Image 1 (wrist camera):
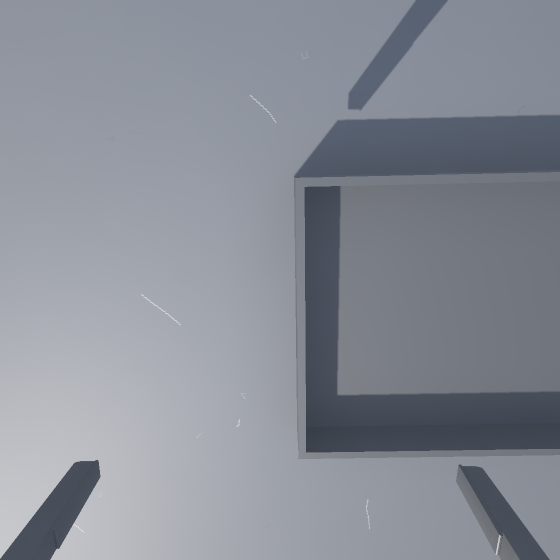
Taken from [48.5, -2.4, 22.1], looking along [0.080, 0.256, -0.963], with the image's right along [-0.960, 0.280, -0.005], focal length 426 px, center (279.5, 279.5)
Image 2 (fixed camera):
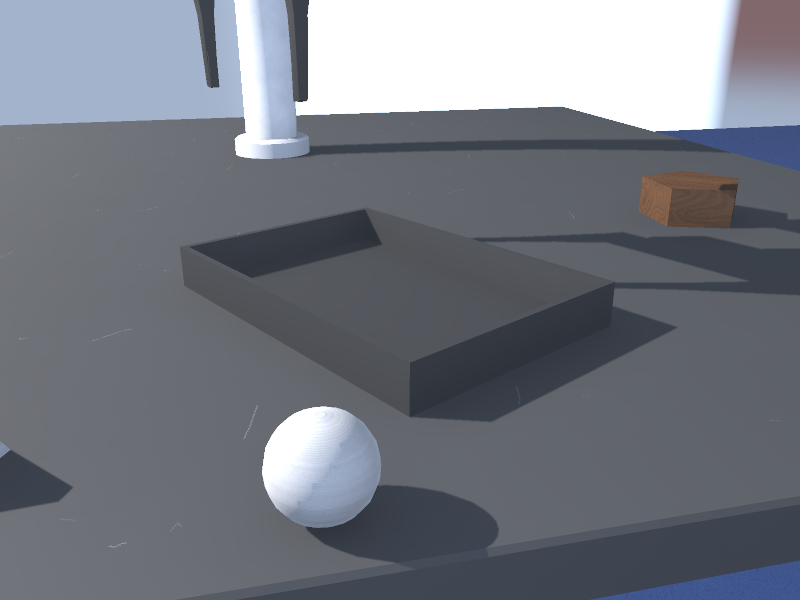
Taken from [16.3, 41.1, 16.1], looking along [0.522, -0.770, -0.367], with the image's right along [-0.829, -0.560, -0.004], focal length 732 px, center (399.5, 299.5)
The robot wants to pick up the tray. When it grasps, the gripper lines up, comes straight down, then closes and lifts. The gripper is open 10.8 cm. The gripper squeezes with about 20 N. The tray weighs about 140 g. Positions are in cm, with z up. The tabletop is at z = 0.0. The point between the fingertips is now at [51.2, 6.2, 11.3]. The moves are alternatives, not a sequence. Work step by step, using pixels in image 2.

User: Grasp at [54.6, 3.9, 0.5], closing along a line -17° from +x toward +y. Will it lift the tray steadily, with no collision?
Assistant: Open fingertips: [221, 222] and [292, 255]
Their height above the table: 0.5 cm
Way in: clear.
The fingers overlap it by 2.1 cm from their tips.
Width at the pads: 0.3 cm
Once gripped, the pads press on it head-on.
Weight: about 140 g
Center of mass: [382, 293], 10.5 cm horizontally from the middle of where it's gripped
The pads can hold that.
Answer: Yes.

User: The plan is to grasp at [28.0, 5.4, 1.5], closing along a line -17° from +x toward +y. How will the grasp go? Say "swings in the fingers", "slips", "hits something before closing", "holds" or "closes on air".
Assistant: Open fingertips: [518, 280] and [687, 339]
Their height above the table: 1.5 cm
Way in: clear.
The fingers overlap it by 1.1 cm from their tips.
Width at the pads: 0.3 cm
Once gripped, the pads press on it head-on.
Weight: about 140 g
Center of mass: [382, 293], 12.2 cm horizontally from the middle of where it's gripped
The pads can hold that.
Answer: holds

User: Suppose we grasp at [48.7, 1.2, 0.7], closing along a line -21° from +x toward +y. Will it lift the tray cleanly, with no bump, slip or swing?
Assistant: Open fingertips: [303, 222] and [378, 258]
Their height above the table: 0.7 cm
Way in: clear.
The fingers overlap it by 1.9 cm from their tips.
Width at the pads: 0.4 cm
Once gripped, the pads press on it about 5° from head-on.
Weight: about 140 g
Center of mass: [382, 293], 11.5 cm horizontally from the middle of where it's gripped
The pads can hold that.
Answer: Yes

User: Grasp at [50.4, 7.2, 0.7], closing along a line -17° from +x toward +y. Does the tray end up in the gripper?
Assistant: Open fingertips: [226, 238] and [306, 277]
Their height above the table: 0.7 cm
Way in: clear.
The fingers overlap it by 1.8 cm from their tips.
Width at the pads: 0.3 cm
Once gripped, the pads press on it head-on.
Weight: about 140 g
Center of mass: [382, 293], 10.7 cm horizontally from the middle of where it's gripped
The pads can hold that.
Answer: Yes.

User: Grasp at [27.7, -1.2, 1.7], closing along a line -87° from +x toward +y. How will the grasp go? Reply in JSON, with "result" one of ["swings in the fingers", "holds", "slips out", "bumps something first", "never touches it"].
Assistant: Open fingertips: [612, 297] and [659, 245]
Their height above the table: 1.7 cm
Way in: a finger hits the tray at [612, 283].
Answer: {"result": "bumps something first"}

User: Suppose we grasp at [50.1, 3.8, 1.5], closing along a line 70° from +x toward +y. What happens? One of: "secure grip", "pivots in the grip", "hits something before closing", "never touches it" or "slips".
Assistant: Open fingertips: [226, 247] and [362, 221]
Their height above the table: 1.5 cm
Way in: a finger hits the tray at [363, 207].
Answer: hits something before closing
